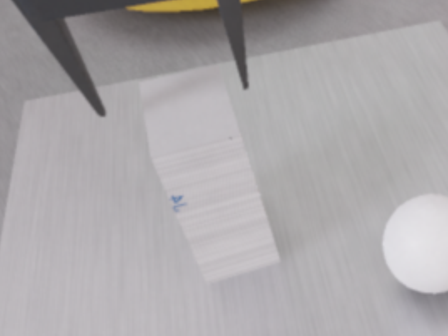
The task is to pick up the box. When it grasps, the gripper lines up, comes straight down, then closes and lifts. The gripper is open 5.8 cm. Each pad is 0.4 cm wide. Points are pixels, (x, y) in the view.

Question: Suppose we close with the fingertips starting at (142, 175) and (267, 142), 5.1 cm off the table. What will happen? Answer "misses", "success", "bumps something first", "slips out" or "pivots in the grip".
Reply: success
